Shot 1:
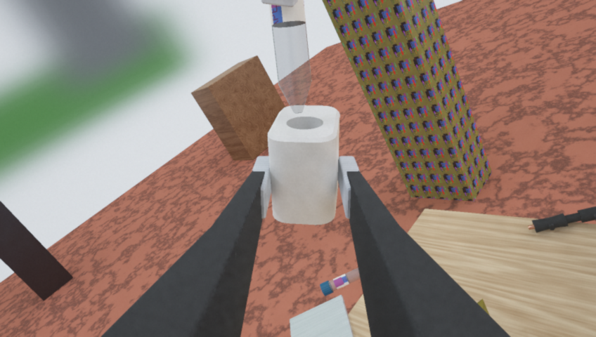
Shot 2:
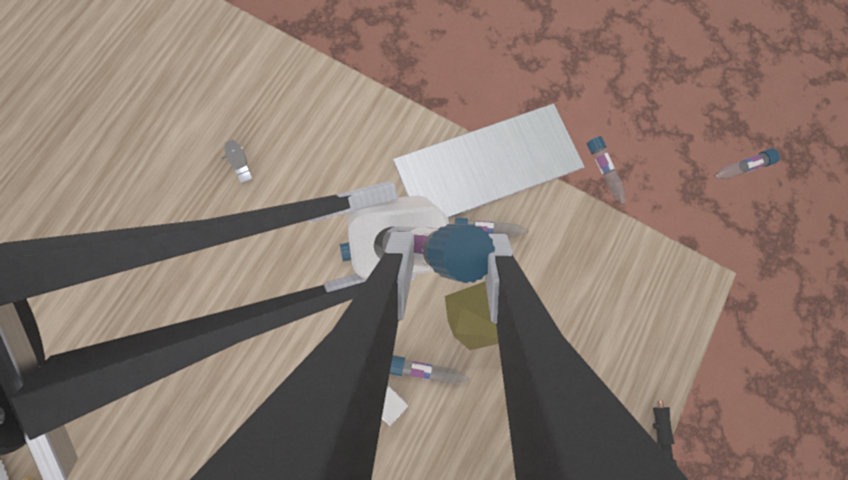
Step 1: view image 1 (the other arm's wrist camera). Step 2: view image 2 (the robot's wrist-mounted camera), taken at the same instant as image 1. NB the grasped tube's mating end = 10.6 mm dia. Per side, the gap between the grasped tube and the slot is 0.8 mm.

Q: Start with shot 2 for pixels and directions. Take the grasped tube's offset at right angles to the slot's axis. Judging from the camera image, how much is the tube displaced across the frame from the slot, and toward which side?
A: 1 mm toward the left
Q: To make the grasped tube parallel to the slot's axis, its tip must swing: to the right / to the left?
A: Right
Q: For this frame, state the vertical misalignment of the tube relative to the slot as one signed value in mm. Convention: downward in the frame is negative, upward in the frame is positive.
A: +2 mm
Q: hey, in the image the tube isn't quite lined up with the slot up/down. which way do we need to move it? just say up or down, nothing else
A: down
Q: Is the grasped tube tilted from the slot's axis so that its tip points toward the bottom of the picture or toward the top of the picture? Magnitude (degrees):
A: Down, 8°
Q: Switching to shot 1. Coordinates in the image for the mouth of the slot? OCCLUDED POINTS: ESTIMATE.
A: [304, 122]
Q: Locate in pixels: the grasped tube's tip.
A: [298, 113]
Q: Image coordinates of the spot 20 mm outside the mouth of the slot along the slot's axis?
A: [303, 61]
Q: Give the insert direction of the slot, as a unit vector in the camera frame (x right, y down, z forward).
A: [0.02, 0.89, 0.46]
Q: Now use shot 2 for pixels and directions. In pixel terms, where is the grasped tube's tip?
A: [389, 242]
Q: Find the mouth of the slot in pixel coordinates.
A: [392, 245]
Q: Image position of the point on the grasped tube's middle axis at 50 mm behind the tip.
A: [458, 252]
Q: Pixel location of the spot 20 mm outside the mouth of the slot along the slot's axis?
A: [398, 259]
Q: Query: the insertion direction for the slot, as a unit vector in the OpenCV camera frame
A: [-0.16, -0.20, 0.97]
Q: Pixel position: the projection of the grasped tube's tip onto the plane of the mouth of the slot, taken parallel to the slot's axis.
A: [388, 240]
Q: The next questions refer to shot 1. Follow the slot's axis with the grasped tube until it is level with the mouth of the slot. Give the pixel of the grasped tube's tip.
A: [298, 123]
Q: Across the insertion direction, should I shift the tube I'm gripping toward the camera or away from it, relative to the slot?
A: I should shift it away from the camera.
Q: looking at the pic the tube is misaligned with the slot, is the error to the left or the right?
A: to the left
